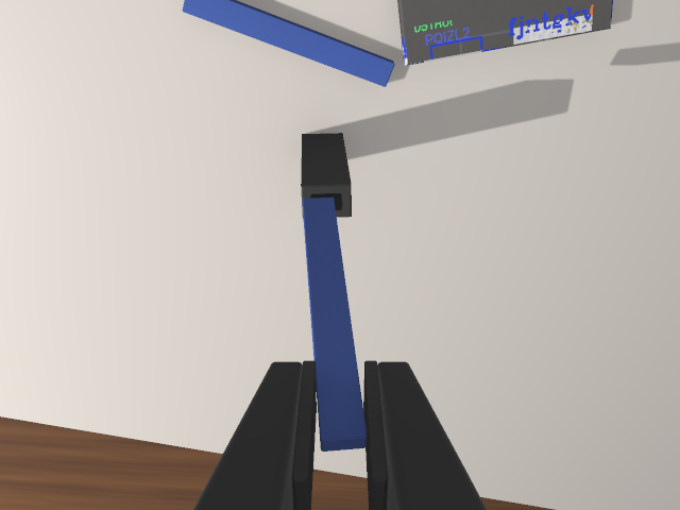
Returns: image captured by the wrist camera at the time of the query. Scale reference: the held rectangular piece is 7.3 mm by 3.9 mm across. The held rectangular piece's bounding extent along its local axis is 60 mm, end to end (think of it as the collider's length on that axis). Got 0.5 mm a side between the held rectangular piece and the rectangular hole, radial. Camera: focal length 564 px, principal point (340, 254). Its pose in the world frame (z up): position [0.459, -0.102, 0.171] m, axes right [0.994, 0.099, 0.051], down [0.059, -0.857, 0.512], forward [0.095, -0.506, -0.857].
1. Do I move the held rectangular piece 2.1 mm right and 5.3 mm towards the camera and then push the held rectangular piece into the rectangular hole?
Not yet. That move goes the wrong way. Tilt the held rectangular piece's back end 2° left and 13° towards the camera, pivoting on its tip. Move the held rectangular piece 2.1 mm right and 5.3 mm away from the camera. Then guide it straight in.
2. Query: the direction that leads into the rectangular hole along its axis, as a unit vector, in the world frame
[0.00, 0.00, -1.00]
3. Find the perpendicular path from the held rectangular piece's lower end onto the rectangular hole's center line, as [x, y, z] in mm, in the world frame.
[2.8, -5.0, 0.0]
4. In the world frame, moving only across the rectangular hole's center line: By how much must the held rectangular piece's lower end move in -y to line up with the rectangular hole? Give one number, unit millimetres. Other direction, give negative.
5.0
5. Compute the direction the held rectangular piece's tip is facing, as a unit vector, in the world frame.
[-0.07, 0.23, -0.97]
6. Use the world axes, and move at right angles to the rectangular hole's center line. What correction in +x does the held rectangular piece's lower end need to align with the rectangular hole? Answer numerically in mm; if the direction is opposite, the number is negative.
2.8
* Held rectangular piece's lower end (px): (318, 203)
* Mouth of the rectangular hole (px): (326, 202)
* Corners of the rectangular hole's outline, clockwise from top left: (310, 194), (342, 193), (343, 210), (310, 211)
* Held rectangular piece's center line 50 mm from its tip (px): (337, 388)
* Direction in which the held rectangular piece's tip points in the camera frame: [-0.10, -0.69, 0.71]
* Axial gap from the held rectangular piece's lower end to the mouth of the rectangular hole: 11.6 mm
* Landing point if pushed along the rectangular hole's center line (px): (317, 183)
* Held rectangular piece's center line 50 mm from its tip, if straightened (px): (323, 341)
